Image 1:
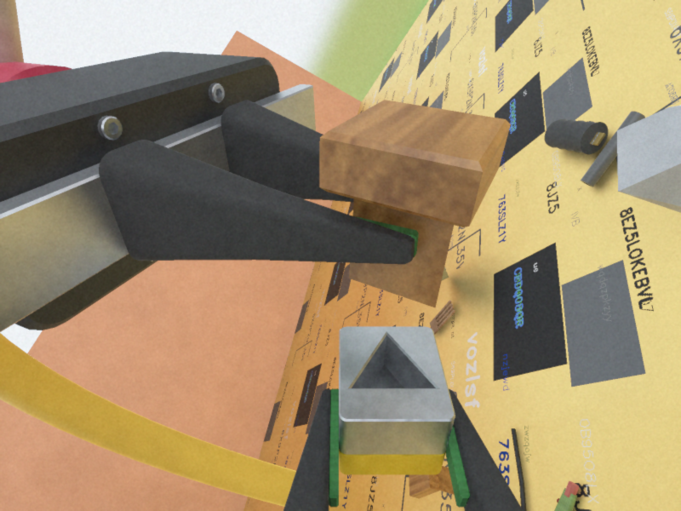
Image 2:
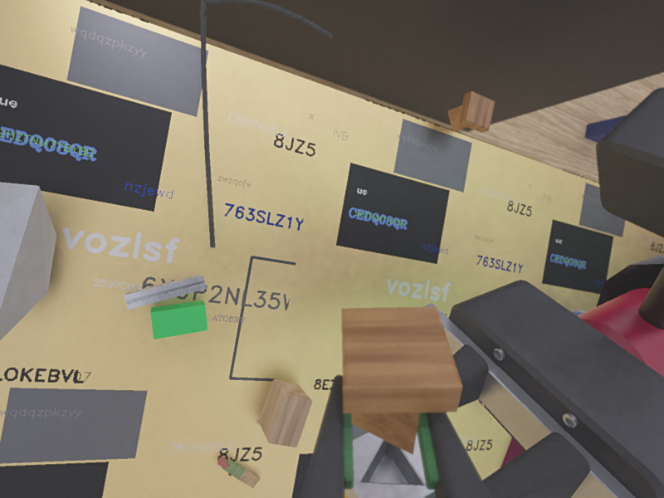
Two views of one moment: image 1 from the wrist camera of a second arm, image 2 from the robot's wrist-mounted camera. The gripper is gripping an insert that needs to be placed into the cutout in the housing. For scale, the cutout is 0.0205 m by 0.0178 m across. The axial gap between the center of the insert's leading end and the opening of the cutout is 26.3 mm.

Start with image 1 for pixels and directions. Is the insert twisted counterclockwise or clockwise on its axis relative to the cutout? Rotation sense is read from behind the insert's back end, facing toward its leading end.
Clockwise
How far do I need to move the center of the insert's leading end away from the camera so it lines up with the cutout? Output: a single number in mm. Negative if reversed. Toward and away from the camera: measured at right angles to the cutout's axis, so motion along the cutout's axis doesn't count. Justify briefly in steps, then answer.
Image 1: leading end at (399, 278), cutout at (391, 367)
Image 2: leading end at (388, 422), cutout at (390, 464)
Let g be the gap along the axis, d the offset away from image 1's camera, and s the offset to the right in image 1
s ≈ -0.2 mm
In image 1 it looks 19.3 mm out along the axis: 0.65 g + 0.76 d = 19.3
In image 2 it looks 10.5 mm out along the axis: 0.46 g - 0.46 d + 0.76 s = 10.5
Solving: g = 26.2 mm, d = 3.0 mm
So: -3.0
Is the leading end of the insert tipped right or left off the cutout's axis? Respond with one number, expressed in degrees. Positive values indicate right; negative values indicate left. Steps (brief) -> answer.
Leading end at (399, 278)
30 mm back along its center line: (419, 147)
If it were straight, that would be at (413, 147)
The difference has a component of 6.1 px right
At about 5.58 px/mm, that's 6.1 / 5.58 = 1.1 mm
Its back end leans asin(1.1 / 30) = 2° that way, so its leading end points left
So: -2
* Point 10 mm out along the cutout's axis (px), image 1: (394, 339)
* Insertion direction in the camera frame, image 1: [0.00, 0.82, 0.57]
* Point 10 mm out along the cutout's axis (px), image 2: (393, 448)
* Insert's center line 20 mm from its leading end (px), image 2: (392, 378)
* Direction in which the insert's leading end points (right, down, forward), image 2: [0.03, 0.84, 0.55]
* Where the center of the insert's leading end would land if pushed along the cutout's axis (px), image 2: (383, 467)
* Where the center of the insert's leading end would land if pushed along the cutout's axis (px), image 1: (391, 358)
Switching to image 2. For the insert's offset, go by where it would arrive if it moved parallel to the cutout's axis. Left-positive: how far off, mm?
2.4 mm
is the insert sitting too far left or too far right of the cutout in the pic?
too far left
